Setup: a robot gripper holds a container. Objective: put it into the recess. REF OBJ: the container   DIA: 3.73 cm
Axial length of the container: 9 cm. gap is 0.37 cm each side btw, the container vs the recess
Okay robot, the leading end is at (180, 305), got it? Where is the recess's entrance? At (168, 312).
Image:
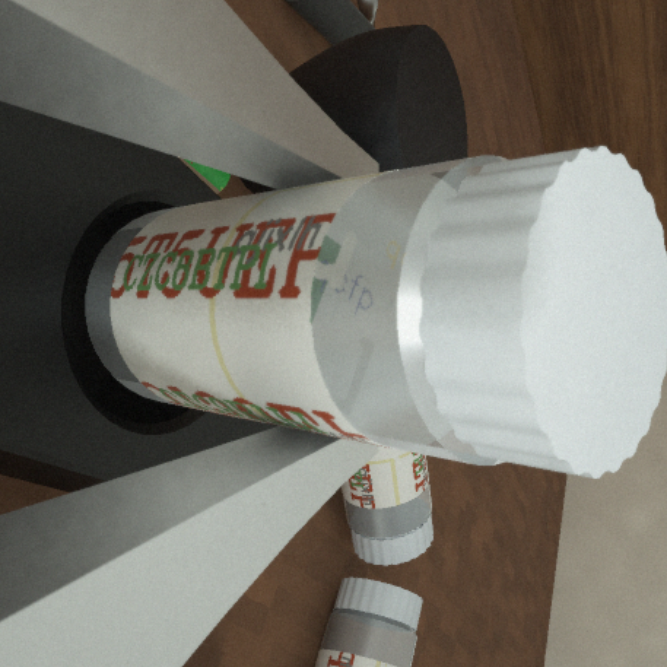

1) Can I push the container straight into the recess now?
Not yet. Swing the container's rear end 19° farther from the camera, pivoting on its leading end. Then slide it straight in.
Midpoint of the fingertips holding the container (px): (345, 307)
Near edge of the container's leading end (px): (92, 305)
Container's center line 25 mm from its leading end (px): (256, 307)
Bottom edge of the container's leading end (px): (179, 390)
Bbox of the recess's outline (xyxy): [71, 200, 239, 424]
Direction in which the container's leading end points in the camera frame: [-0.76, -0.01, 0.65]
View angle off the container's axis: 29°
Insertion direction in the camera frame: [-0.93, 0.00, 0.37]
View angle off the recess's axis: 47°
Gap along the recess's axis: 5 mm
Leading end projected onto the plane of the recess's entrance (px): (158, 305)
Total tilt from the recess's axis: 19°
